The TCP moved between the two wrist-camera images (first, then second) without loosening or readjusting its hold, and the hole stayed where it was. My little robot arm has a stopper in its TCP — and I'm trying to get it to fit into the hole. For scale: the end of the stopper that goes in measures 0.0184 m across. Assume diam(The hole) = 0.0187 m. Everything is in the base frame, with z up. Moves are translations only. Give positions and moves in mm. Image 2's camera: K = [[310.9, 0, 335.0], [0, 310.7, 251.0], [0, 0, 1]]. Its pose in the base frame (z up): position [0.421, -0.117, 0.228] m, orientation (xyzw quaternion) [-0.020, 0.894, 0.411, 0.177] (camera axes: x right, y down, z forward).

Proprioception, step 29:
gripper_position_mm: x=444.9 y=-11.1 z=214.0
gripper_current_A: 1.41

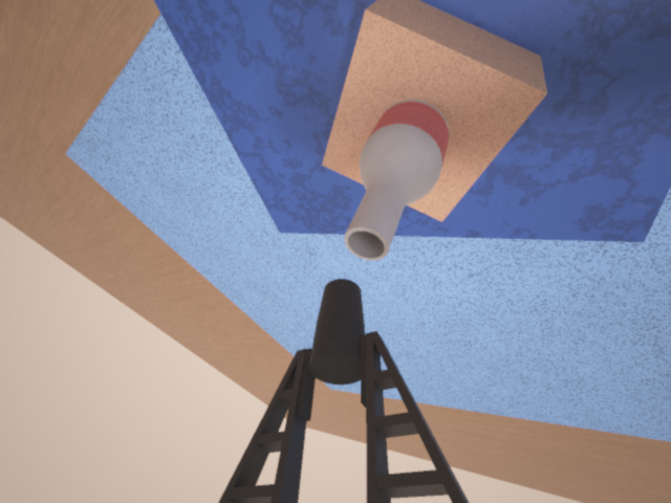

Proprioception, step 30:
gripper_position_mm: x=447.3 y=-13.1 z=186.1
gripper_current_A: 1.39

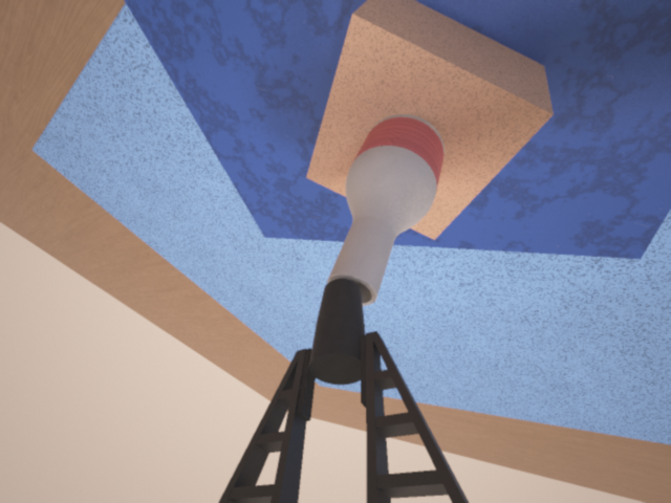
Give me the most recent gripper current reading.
1.39 A

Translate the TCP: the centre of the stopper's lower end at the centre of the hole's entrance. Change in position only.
x=-2.4 y=3.9 z=-3.8
